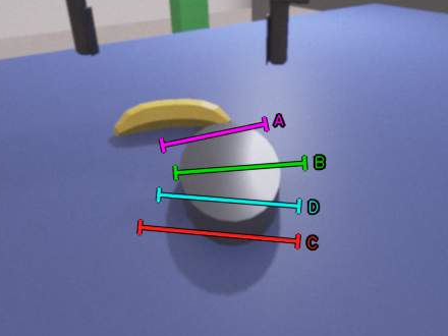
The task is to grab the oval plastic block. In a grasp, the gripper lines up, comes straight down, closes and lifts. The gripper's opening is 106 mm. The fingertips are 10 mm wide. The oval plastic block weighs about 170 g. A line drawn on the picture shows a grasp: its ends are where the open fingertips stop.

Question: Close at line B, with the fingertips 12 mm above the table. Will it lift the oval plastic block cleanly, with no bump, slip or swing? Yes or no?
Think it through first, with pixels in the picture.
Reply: Open fingertips: [175, 172] and [304, 163]
Way in: clear.
The fingers overlap it by 8 mm from their tips.
Width at the pads: 78 mm
Once gripped, the pads press on it head-on.
Weight: about 170 g
Center of mass: [229, 172], 4 mm horizontally from the middle of where it's gripped
The pads can hold that.
Answer: Yes
